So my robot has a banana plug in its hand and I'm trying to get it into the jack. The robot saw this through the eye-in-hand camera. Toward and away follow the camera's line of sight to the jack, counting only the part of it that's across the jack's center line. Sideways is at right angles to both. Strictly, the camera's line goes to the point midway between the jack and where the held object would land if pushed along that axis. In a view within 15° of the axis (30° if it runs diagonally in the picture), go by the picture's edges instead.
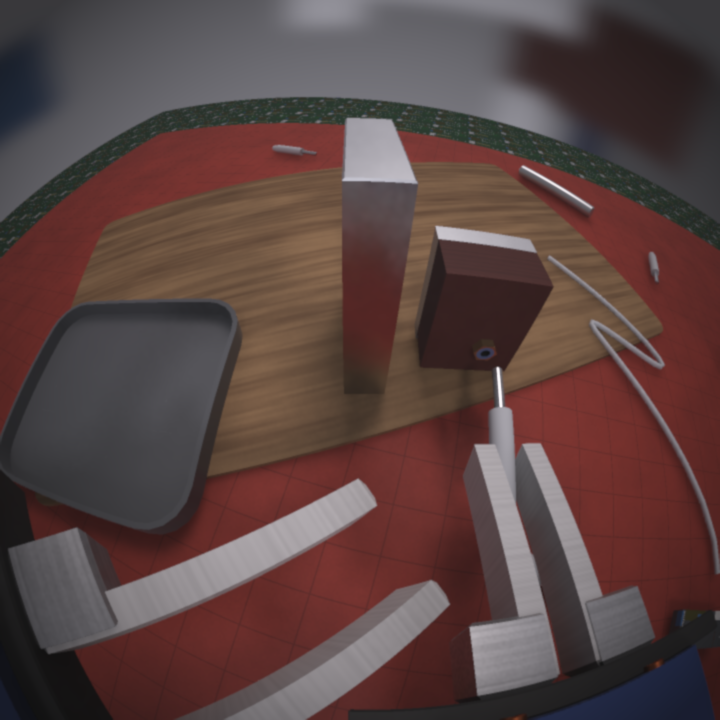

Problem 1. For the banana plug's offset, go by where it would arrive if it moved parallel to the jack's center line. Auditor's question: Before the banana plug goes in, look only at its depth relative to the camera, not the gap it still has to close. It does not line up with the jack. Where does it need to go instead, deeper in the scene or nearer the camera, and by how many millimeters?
Deeper in the scene, 9.3 mm
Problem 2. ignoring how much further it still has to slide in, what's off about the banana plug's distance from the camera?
it's too close
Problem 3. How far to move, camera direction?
9.3 mm away from the camera.
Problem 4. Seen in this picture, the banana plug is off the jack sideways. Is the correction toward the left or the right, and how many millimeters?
Toward the left, 3.1 mm
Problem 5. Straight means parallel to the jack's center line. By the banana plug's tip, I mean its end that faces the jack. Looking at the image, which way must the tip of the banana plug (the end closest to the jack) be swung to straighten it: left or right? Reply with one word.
left
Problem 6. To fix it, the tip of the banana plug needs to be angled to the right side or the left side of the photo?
It needs to be angled to the left side.
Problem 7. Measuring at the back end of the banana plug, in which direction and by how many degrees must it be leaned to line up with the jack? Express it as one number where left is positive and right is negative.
-6°
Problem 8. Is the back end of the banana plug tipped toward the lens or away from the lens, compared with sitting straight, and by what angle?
Toward the lens, 3°
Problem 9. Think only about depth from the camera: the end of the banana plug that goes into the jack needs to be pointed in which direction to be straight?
Toward the camera
